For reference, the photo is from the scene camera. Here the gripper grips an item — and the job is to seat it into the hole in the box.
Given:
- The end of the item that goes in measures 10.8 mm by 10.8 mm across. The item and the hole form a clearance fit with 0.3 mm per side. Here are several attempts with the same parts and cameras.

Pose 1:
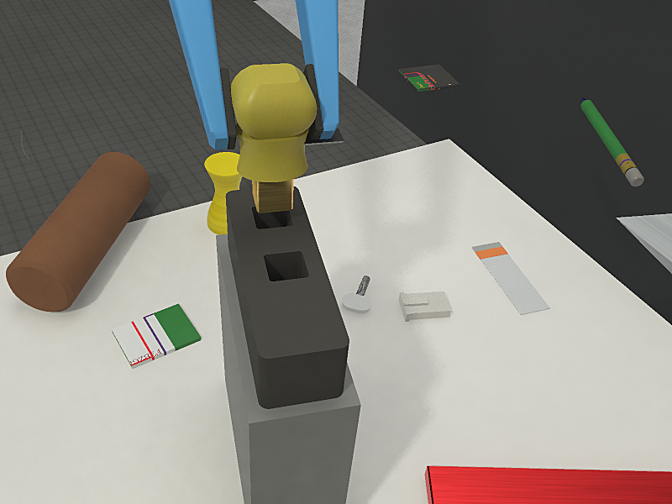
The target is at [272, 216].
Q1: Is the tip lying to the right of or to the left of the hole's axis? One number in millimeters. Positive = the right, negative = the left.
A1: 0.0

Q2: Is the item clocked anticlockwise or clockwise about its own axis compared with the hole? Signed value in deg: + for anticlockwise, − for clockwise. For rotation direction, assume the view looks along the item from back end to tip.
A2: 0

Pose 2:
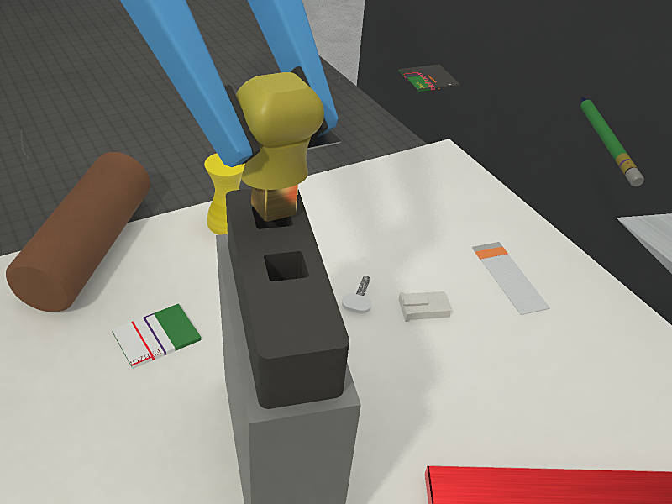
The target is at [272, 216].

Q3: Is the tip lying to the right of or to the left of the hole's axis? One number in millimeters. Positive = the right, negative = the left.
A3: +0.4

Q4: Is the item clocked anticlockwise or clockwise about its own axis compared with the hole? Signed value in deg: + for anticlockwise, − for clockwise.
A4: +16

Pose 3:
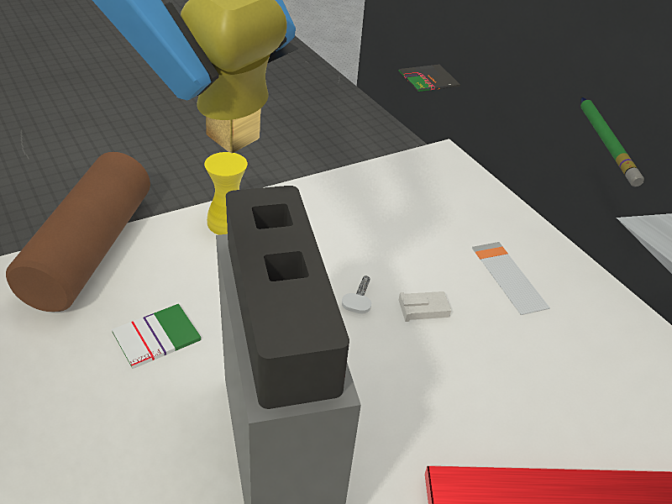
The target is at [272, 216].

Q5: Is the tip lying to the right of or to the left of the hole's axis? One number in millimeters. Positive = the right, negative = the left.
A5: -11.1

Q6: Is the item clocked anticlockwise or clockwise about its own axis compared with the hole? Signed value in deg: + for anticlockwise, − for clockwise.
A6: +34
